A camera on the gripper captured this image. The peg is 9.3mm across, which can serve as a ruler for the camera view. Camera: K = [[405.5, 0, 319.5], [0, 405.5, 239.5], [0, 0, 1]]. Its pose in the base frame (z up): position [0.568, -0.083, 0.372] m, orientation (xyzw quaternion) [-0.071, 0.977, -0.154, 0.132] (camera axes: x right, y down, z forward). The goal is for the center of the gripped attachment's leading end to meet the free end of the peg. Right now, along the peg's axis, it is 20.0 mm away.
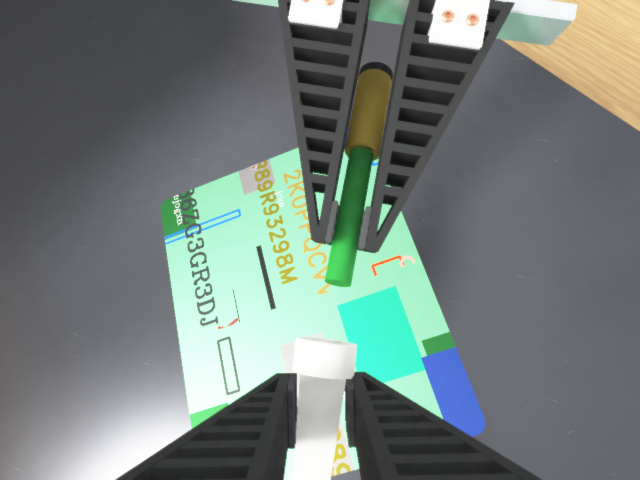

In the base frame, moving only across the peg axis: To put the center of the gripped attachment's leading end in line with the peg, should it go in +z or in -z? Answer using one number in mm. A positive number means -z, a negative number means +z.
1.9

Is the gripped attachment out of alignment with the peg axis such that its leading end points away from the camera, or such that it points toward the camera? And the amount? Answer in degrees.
9° toward

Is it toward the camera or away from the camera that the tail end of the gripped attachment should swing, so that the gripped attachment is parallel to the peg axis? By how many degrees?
9° toward

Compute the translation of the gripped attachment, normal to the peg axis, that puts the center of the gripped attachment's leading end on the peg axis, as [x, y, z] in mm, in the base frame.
[0.3, 0.1, -1.9]

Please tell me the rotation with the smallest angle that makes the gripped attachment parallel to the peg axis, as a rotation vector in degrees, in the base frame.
[10, 0, -2]

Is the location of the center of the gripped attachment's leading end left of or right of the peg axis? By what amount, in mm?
0.2 mm left

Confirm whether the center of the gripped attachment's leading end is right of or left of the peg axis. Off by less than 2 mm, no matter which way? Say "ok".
ok

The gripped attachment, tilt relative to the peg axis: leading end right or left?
Left

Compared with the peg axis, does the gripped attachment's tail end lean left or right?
Right

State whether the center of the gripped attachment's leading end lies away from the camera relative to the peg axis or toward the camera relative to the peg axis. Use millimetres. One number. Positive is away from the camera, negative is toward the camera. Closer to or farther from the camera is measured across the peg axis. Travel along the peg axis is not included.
-1.9

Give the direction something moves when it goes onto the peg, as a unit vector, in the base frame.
[0.00, -1.00, -0.05]

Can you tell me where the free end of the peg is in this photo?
[337, 283]

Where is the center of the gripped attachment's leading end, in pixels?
[326, 340]

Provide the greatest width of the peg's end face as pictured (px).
27

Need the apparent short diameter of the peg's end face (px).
6

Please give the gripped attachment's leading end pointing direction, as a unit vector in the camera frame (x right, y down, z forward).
[0.12, -0.98, 0.17]

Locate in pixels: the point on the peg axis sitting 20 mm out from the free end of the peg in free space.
[327, 341]

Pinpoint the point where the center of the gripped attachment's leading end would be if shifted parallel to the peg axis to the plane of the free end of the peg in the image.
[337, 281]

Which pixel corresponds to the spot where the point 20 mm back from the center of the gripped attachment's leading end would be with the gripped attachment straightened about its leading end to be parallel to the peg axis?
[314, 406]

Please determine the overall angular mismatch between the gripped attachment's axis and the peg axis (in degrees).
10
